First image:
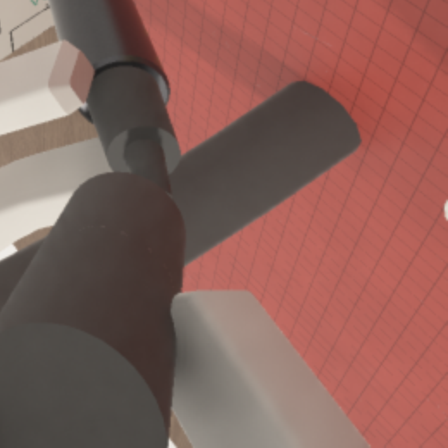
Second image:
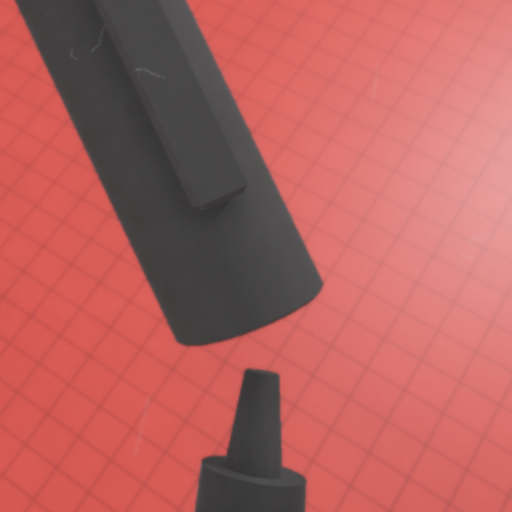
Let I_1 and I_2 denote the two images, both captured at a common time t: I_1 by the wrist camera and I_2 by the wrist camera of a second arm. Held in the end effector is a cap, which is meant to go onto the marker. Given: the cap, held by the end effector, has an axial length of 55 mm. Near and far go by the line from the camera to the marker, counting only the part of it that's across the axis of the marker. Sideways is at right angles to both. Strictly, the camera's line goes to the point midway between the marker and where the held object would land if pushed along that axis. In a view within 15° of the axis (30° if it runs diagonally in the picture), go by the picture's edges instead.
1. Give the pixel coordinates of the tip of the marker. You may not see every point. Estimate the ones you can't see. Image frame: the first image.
[159, 201]
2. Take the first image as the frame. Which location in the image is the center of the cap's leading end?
[123, 228]
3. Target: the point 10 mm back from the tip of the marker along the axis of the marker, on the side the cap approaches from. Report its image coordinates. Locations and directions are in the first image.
[180, 258]
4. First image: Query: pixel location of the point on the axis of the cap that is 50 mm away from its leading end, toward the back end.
[67, 397]
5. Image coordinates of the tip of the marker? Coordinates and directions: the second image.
[262, 371]
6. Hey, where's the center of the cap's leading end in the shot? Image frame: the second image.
[248, 313]
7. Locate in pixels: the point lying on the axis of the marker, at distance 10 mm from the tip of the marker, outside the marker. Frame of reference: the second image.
[271, 266]
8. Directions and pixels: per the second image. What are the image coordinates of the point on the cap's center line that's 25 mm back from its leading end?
[129, 64]
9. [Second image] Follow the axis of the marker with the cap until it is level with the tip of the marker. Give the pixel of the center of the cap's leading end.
[242, 376]
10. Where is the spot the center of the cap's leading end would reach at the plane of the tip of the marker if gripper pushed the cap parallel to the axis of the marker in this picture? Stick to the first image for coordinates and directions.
[114, 197]
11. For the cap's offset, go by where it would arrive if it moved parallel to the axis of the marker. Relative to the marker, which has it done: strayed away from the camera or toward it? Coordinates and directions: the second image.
toward
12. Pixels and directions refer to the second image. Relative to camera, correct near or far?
Far
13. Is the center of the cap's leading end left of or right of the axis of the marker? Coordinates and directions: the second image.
left
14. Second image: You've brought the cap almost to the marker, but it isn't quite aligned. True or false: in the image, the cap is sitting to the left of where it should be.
True
